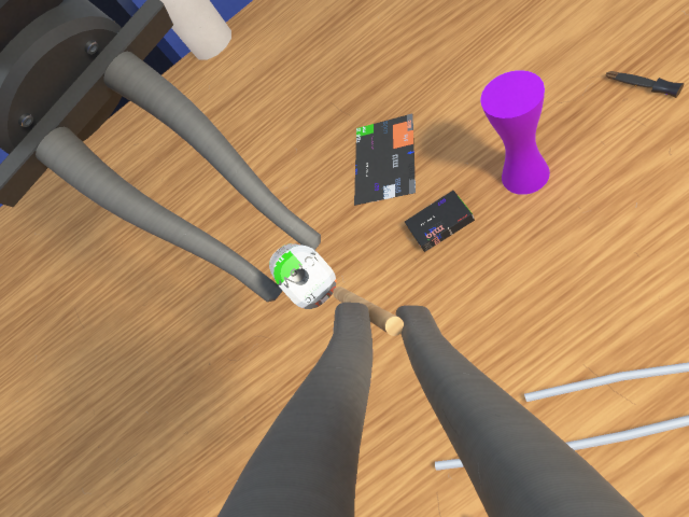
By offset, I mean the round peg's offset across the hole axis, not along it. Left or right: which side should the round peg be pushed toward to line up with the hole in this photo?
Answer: left

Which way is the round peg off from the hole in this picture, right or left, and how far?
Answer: Right, 10.9 mm

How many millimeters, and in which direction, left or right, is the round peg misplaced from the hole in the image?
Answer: 10.9 mm, right

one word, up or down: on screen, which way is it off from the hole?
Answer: down

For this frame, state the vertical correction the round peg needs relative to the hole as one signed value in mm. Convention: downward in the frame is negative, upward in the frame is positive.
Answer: +4.3 mm

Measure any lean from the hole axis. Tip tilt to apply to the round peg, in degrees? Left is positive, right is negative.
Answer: -2°
